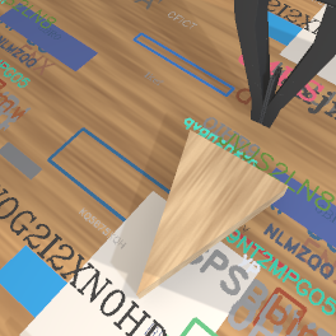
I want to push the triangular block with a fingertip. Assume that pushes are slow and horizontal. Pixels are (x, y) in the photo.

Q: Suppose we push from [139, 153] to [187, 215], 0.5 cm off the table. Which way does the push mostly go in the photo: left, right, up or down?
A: down

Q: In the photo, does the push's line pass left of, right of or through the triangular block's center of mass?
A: Left of it

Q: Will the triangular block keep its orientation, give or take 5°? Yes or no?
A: No
